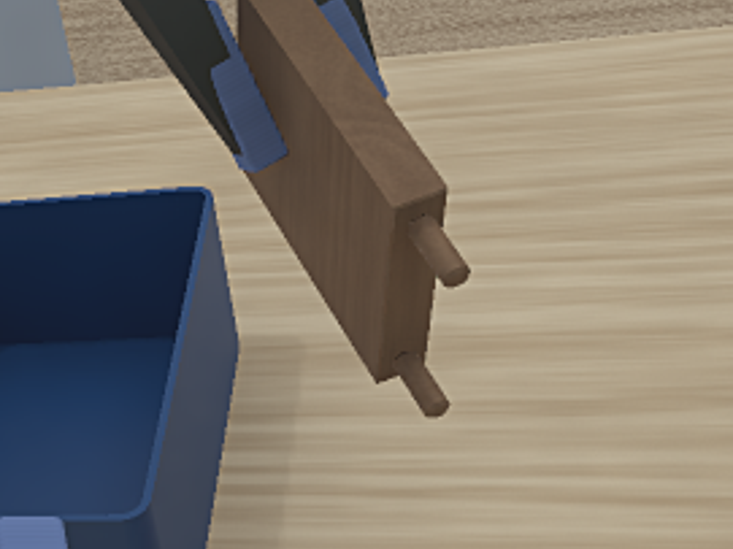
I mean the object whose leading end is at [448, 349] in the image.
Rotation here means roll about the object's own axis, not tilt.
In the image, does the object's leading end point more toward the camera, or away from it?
Toward

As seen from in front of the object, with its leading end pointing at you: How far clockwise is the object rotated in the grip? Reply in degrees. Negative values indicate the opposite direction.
6

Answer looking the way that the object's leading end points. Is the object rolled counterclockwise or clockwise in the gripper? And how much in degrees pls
Counterclockwise, 6°
